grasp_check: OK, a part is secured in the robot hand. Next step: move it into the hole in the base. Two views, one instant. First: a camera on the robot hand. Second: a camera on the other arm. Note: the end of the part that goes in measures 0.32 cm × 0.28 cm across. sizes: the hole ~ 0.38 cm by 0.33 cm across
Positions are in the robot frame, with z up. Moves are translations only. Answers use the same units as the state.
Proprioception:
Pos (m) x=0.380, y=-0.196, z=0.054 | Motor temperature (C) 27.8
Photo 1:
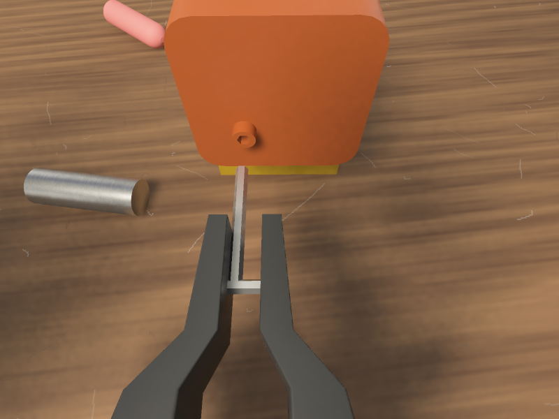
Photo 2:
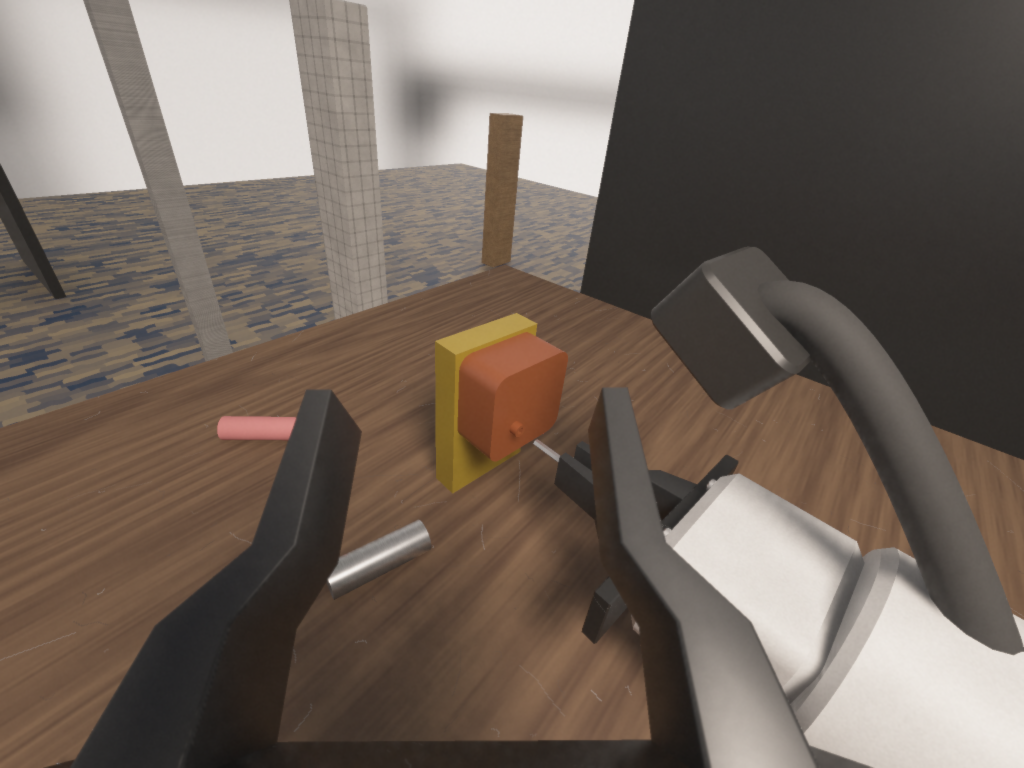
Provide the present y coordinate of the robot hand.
-0.196 m

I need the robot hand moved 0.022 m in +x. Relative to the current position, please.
x=0.022, y=0.000, z=0.000
